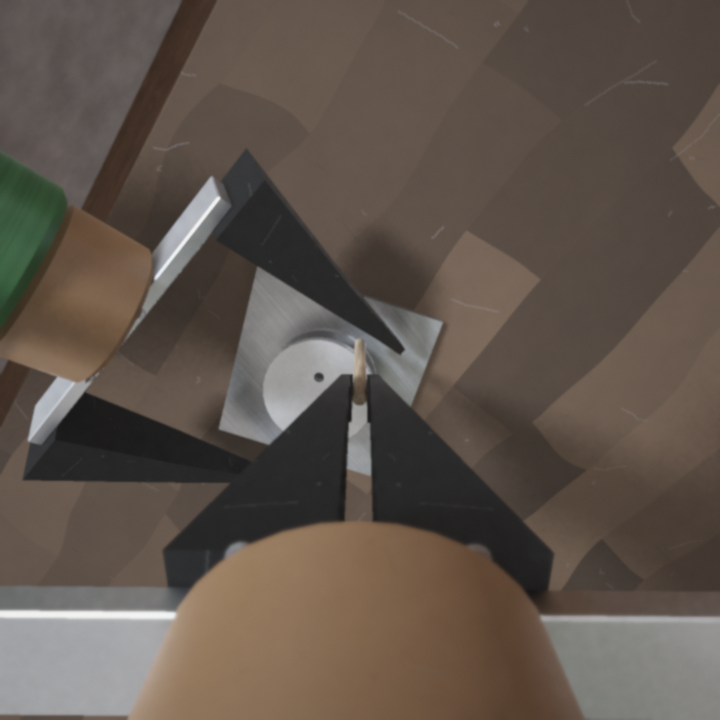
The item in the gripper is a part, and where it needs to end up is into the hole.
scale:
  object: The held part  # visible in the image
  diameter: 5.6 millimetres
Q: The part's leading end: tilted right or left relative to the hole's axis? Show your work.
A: Leading end at [360, 343]
50 mm back along its center line: [359, 377]
If it were straight, that would be at [352, 375]
The difference has a component of 7.1 px right
At about 2.29 px/mm, that's 7.1 / 2.29 = 3.1 mm
Its rear end leans asin(3.1 / 50) = 4° that way, so its leading end points left
Final answer: left

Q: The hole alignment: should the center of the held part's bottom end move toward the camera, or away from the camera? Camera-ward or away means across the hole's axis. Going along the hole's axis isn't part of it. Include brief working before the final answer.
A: Leading end at [360, 343], hole at [319, 377]
Gap along the axis ≈ 0.3 mm
Pushed straight in, it lands at [360, 343]
Its miss has a component of 45.3 px toward the camera
Scale that way ≈ 1.73 px/mm
Offset = 45.3 / 1.73 = 26.2 mm
Final answer: away

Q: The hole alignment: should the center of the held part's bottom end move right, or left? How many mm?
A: left, 15.4 mm

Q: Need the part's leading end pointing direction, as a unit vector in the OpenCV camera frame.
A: [0.00, -0.33, 0.94]

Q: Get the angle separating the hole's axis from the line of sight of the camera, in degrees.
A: 22°
